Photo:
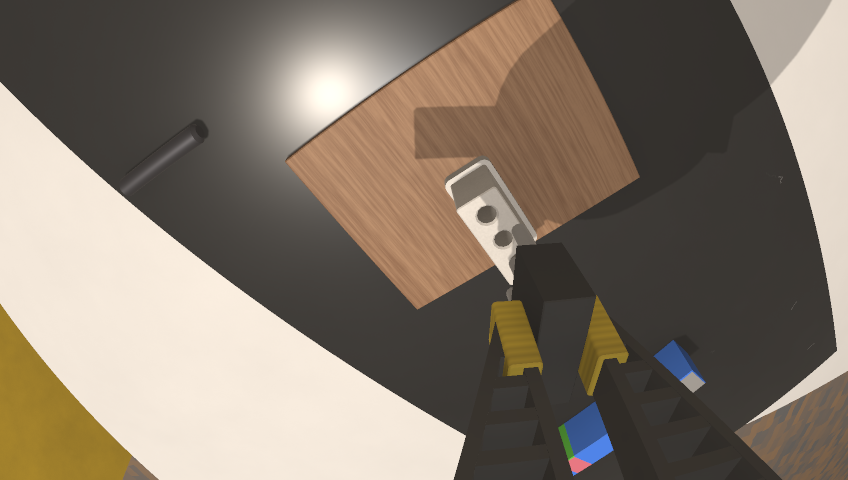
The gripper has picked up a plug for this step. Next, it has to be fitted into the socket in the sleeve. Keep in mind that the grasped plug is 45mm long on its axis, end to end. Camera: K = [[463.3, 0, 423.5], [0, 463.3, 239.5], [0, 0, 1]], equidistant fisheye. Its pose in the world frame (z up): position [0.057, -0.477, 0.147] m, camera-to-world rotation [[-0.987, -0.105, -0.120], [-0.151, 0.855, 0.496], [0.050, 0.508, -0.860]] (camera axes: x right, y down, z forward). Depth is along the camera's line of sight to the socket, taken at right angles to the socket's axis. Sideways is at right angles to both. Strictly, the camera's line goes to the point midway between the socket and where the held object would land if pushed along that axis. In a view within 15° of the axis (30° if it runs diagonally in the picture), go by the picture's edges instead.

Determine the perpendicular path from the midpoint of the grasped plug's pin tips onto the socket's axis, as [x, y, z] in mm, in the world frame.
[0.3, 1.2, 0.0]
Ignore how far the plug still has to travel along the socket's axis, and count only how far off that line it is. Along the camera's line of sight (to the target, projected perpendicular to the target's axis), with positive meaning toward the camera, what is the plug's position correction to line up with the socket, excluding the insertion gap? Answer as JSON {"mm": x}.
{"mm": -0.9}
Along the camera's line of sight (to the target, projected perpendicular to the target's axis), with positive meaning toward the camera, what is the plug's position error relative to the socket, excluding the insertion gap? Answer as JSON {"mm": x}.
{"mm": 0.9}
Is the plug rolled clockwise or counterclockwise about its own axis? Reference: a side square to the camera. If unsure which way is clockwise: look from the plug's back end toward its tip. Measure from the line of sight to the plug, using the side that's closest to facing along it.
Clockwise
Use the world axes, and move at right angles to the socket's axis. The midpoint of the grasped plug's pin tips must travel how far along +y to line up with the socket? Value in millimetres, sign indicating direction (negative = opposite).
1.2
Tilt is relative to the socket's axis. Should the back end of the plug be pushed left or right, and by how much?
Left, 2°
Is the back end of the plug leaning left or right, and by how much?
Right, 2°
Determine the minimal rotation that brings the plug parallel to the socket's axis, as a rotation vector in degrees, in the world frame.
[-1, 2, 0]
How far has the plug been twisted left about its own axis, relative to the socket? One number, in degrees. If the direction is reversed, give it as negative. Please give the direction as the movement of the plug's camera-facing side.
-33
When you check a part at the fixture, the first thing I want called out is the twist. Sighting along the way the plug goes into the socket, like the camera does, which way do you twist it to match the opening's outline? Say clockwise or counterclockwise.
counterclockwise
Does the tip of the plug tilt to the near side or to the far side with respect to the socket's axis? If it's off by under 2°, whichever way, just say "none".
none
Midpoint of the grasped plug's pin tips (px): (515, 262)
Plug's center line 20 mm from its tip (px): (532, 299)
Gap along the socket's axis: 16.8 mm
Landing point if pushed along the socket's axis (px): (505, 236)
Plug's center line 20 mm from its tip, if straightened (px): (530, 300)
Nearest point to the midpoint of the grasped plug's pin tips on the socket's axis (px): (513, 265)
